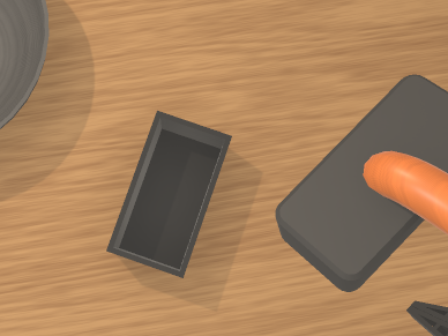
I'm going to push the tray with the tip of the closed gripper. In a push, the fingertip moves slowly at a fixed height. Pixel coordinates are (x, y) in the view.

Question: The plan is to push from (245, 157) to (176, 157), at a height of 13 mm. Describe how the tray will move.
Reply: It slides, and turns counterclockwise by about 30° (seen from above).

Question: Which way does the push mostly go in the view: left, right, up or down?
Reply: left
